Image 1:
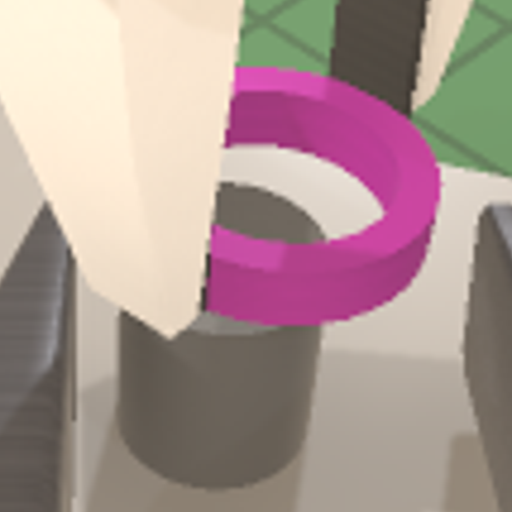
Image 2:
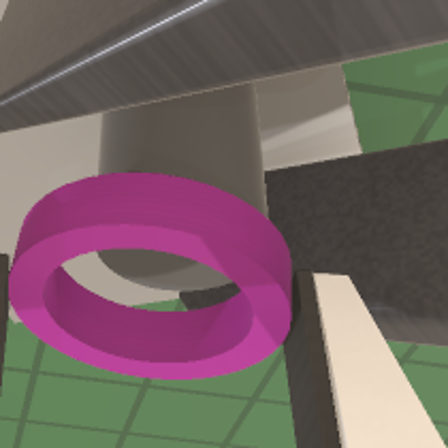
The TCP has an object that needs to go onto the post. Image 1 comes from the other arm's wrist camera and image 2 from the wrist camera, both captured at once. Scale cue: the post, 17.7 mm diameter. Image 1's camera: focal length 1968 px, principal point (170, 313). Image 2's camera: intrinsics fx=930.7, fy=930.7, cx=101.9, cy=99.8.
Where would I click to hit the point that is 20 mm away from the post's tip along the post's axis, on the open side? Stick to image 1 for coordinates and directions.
(241, 71)
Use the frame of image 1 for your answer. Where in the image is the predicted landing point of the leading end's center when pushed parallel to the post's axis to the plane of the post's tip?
(267, 248)
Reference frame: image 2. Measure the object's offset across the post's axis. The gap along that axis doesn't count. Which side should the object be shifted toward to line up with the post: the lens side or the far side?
the far side
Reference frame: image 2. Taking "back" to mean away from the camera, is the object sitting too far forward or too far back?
too far forward
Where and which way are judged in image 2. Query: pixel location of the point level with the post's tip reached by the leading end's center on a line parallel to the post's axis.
(153, 228)
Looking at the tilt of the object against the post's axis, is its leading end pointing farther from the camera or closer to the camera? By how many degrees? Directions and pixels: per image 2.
0.0°
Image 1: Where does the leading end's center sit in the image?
(270, 219)
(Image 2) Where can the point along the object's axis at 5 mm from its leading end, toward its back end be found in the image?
(147, 302)
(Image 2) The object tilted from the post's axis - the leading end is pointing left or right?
right
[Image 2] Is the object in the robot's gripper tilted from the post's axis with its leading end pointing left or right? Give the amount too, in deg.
5.6° right
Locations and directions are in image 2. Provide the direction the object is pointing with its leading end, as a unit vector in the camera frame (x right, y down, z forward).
[0.14, -0.72, 0.68]
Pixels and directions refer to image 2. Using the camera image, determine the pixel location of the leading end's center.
(153, 257)
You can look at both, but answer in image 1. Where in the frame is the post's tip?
(226, 256)
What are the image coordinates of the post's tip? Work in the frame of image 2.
(181, 243)
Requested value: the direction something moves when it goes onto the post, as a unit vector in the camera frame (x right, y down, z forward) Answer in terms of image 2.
[0.05, -0.72, 0.69]
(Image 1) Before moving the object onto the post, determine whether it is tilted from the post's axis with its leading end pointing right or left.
left
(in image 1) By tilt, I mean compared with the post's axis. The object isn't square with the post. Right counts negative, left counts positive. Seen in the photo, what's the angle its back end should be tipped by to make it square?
2.5°
